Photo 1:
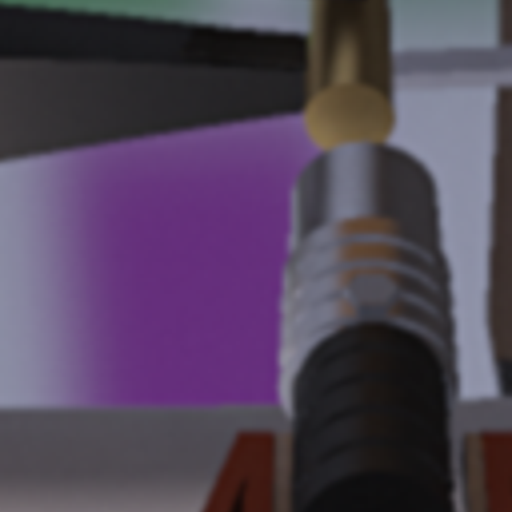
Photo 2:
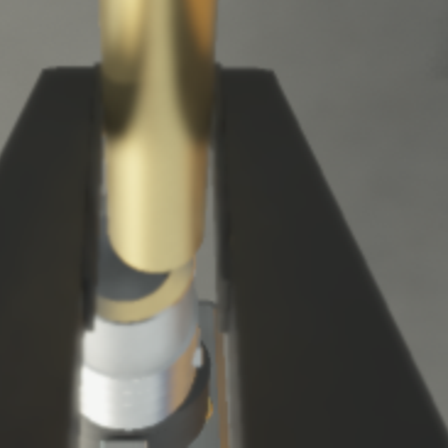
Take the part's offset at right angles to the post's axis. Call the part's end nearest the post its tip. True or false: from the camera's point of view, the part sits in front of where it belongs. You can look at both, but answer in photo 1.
False
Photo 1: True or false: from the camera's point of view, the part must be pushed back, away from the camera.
False
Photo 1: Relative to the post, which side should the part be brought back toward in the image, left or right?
Left
